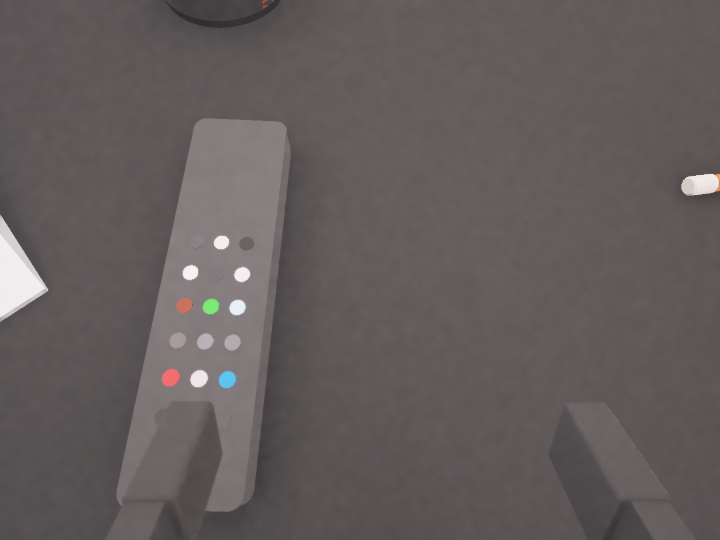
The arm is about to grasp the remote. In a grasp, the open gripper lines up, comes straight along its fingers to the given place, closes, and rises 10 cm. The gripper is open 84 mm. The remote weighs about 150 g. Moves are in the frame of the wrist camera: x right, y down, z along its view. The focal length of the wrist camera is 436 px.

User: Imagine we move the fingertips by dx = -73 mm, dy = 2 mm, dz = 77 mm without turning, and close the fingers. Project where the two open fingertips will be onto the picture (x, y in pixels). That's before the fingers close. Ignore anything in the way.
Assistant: (106, 368) and (305, 369)

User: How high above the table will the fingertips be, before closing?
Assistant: 22 mm

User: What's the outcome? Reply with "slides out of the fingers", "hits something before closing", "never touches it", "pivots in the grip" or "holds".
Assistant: holds
